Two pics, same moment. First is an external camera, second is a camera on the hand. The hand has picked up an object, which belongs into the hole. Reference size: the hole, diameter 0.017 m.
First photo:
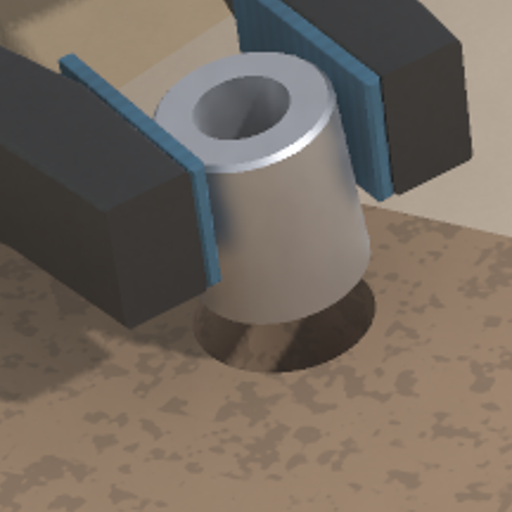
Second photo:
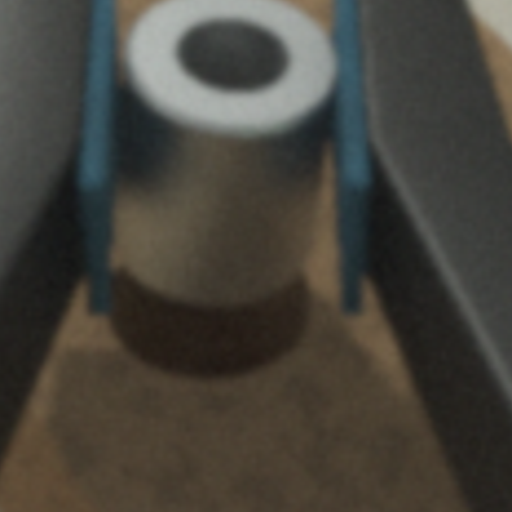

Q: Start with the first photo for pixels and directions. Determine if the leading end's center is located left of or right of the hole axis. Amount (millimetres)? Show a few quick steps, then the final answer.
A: Leading end at (281, 263), hole at (283, 314)
Gap along the axis ≈ 6.8 mm
Pushed straight in, it lands at (289, 321)
Its miss has a component of 4.6 px right
Scale that way ≈ 10.88 px/mm
Offset = 4.6 / 10.88 = 0.4 mm
Final answer: Right, 0.4 mm
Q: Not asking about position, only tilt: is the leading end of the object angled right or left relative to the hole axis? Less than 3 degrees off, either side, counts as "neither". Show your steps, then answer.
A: Leading end at (281, 263)
10 mm back along its center line: (259, 178)
If it were straight, that would be at (268, 174)
The difference has a component of 9.6 px left
At about 11.22 px/mm, that's 9.6 / 11.22 = 0.9 mm
Its upper end leans asin(0.9 / 10) = 5° that way, so its leading end points right
Final answer: Right
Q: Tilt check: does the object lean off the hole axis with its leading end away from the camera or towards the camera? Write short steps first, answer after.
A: If it were straight, the object would be seen about 53° from end-on
It's seen about 51° from end-on
Its upper end leans 53 - 51 = 2° towards the camera, so its leading end points away from the camera
Final answer: Away
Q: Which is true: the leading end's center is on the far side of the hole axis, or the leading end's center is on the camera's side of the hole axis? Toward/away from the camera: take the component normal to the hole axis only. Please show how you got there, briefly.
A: The first photo: leading end at (281, 263), hole at (283, 314)
The second photo: leading end at (211, 228), hole at (209, 300)
Let g be the gap along the axis, d the offset away from the first photo's camera, and s the offset to the right in the first photo
s ≈ 0.4 mm
In the first photo it looks 4.6 mm out along the axis: 0.79 g + 0.62 d = 4.6
In the second photo it looks 5.6 mm out along the axis: 0.69 g - 0.63 d + 0.35 s = 5.6
Solving: g = 6.8 mm, d = -1.2 mm
Final answer: Camera's side
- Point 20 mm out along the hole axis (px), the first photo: (258, 138)
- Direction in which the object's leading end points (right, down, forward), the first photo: [0.21, 0.68, 0.70]
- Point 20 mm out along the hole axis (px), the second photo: (208, 113)
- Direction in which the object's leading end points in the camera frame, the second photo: [-0.09, 0.80, 0.59]
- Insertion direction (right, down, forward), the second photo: [0.00, 0.81, 0.59]
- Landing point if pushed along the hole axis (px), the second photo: (211, 289)
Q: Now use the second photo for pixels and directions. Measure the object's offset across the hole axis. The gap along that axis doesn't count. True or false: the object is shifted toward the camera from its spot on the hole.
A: False
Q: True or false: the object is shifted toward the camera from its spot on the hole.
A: False
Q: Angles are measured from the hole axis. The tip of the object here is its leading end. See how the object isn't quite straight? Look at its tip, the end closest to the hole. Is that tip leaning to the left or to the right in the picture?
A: Left
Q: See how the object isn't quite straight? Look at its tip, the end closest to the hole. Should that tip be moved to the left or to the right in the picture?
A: Right
